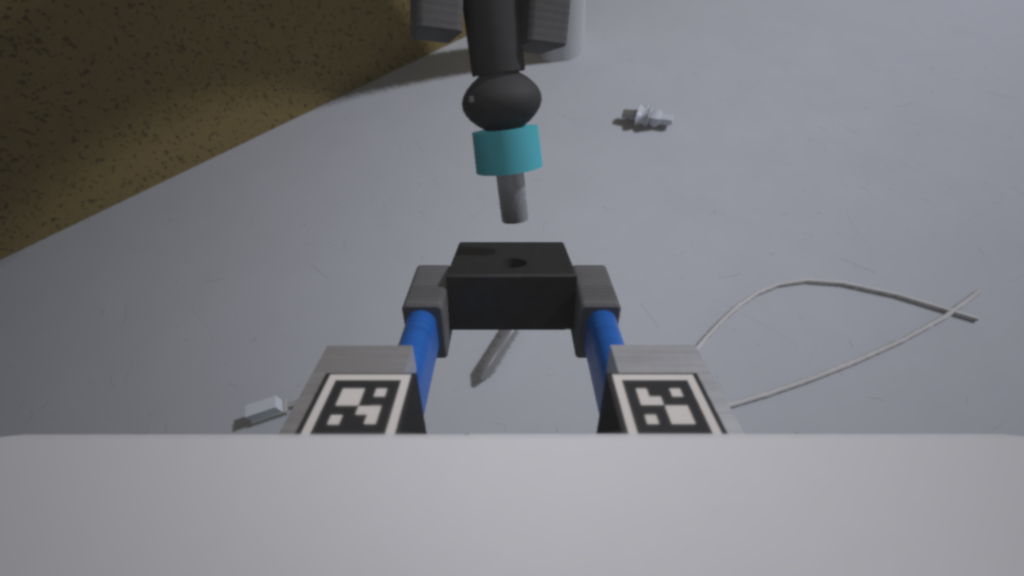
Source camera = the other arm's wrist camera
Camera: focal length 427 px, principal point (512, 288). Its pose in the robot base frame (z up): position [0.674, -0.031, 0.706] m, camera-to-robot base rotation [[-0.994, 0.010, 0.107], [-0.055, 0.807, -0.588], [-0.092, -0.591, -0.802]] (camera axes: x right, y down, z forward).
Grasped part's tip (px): (515, 220)
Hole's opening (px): (512, 262)
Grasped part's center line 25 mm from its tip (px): (505, 130)
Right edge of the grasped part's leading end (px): (528, 218)
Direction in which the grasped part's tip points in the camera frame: [0.11, 0.90, 0.41]

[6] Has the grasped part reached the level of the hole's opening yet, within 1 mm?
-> No
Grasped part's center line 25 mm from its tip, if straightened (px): (515, 129)
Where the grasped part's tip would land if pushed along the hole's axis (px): (515, 252)

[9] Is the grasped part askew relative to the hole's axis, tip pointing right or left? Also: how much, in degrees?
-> 6.5 degrees right

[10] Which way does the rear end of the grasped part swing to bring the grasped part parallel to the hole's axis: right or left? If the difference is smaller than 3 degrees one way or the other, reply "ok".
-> Right

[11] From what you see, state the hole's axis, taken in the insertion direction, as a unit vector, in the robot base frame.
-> [0.05, 0.52, -0.85]

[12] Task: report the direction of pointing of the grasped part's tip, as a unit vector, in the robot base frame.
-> [-0.06, 0.48, -0.88]

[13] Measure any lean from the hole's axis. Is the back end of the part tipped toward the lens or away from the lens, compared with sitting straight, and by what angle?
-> Toward the lens, 2.0°

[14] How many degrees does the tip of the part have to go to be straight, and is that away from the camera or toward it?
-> 2.0°, toward the camera

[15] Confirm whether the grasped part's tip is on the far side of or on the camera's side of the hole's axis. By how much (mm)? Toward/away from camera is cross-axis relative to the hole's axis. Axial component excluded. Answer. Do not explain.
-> 9.1 mm to the far side

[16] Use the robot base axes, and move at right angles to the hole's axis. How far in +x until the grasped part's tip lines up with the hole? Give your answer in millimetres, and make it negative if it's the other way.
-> 0.0

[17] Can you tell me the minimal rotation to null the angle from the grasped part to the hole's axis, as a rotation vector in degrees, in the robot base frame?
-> [3, -5, -3]
